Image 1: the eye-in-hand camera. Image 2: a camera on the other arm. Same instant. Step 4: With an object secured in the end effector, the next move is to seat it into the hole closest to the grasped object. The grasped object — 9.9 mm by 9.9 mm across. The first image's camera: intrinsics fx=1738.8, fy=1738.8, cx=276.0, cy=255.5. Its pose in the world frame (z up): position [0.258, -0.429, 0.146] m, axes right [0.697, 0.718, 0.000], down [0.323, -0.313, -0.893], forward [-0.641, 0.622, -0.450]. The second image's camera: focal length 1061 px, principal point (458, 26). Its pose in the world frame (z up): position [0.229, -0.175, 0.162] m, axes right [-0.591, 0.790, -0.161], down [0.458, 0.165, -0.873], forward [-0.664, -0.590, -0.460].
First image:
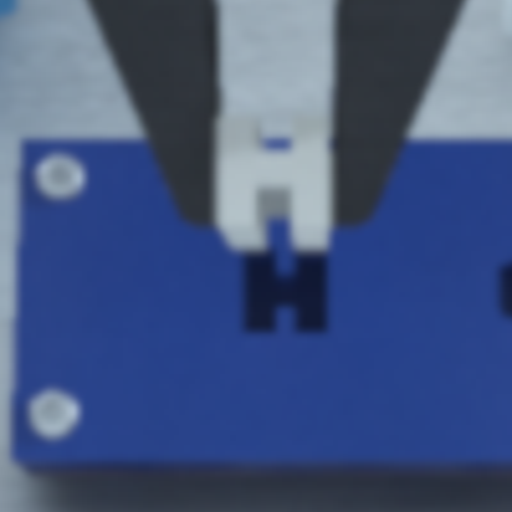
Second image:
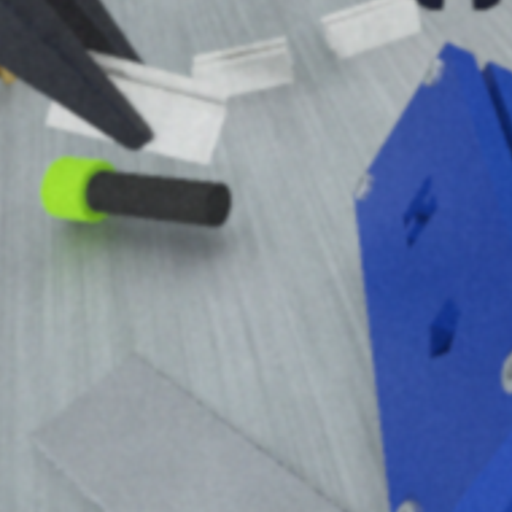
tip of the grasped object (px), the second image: (217, 126)
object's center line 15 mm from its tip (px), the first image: (276, 185)
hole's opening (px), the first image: (285, 290)
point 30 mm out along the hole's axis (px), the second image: (272, 154)
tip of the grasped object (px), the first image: (280, 202)
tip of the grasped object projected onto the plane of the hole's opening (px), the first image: (279, 283)
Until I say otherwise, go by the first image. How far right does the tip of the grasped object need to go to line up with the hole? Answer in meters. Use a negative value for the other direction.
+0.001
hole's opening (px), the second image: (419, 211)
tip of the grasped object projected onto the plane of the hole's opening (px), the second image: (421, 205)
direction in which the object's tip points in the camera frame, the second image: [0.92, 0.28, 0.27]
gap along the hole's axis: 0.041 m
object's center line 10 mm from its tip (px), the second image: (160, 111)
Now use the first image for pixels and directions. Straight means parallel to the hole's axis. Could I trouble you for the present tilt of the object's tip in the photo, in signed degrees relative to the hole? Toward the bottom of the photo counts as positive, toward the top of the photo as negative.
-8°
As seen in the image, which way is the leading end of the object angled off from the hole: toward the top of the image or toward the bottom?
top
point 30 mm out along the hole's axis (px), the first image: (287, 234)
